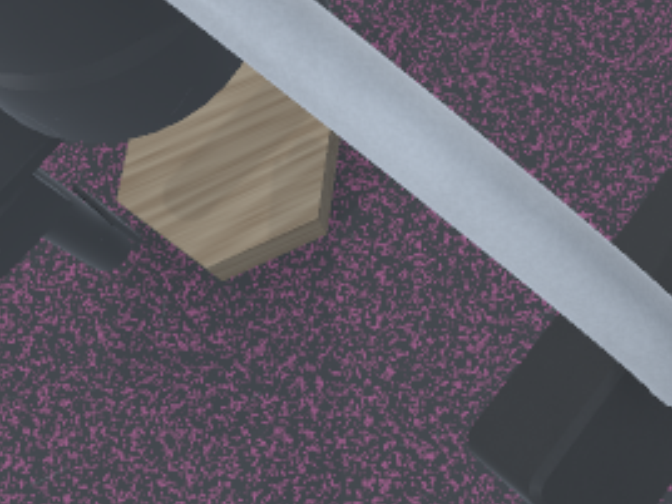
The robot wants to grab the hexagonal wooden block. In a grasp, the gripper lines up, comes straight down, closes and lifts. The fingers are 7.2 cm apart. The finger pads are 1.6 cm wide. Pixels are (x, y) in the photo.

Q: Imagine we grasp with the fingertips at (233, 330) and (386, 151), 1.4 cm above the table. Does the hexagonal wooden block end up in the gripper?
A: No
